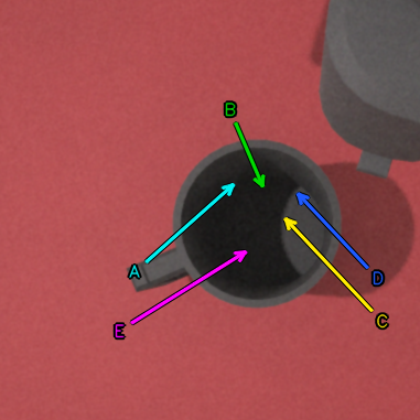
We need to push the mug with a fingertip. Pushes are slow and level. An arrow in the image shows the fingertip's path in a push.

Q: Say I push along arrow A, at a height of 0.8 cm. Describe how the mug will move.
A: It slides, and turns clockwise by about 35° (seen from above).
